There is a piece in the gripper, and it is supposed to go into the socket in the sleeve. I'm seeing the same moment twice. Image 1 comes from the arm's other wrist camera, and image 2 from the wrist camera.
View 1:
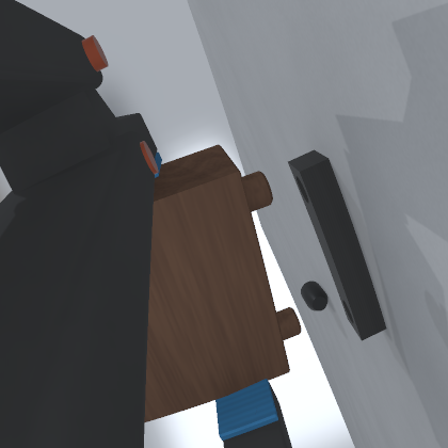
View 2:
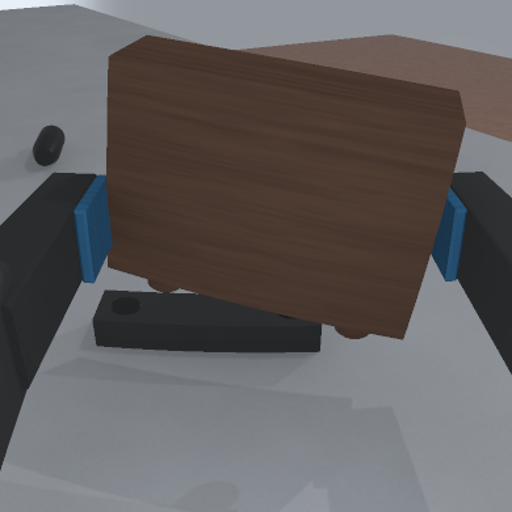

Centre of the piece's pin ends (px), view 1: (283, 260)
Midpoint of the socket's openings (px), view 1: (327, 254)
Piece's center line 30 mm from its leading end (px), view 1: (162, 304)
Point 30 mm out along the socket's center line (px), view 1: (228, 298)
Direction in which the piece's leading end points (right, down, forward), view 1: [0.94, -0.33, 0.04]
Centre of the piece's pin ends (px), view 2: (256, 307)
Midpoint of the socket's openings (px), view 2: (207, 309)
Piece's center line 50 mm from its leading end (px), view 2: (287, 80)
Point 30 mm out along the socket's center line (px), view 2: (203, 197)
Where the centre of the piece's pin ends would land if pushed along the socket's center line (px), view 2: (256, 353)
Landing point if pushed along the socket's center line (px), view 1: (331, 238)

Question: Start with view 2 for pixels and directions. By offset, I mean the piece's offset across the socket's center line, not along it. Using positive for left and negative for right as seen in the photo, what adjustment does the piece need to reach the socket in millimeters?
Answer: +10.9 mm

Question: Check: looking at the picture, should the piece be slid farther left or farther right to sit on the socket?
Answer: Farther left

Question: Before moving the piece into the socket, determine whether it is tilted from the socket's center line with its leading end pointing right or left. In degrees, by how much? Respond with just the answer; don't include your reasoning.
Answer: Left, 6°

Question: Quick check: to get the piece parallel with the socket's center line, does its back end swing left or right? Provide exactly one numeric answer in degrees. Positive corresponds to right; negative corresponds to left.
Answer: -6

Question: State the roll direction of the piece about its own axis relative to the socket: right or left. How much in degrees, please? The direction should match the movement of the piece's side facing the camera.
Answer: Left, 14°

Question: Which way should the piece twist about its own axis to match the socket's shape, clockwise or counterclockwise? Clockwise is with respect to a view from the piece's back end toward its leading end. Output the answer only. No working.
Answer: Counterclockwise

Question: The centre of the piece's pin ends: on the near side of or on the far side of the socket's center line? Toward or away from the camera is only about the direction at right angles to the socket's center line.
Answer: Near side

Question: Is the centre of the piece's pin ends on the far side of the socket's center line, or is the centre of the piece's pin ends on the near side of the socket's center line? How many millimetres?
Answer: Near side, 17.5 mm

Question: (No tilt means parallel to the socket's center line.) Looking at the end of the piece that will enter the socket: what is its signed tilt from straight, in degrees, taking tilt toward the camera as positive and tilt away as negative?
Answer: -7°

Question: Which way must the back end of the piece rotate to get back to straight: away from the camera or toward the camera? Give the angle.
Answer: Away from the camera, 7°

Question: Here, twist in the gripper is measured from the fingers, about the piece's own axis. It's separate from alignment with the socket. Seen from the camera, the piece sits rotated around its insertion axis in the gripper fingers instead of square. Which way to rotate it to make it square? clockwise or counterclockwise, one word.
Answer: counterclockwise

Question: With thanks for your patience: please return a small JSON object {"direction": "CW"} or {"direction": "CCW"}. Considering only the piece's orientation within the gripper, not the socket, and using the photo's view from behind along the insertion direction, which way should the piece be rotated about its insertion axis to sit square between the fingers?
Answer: {"direction": "CCW"}
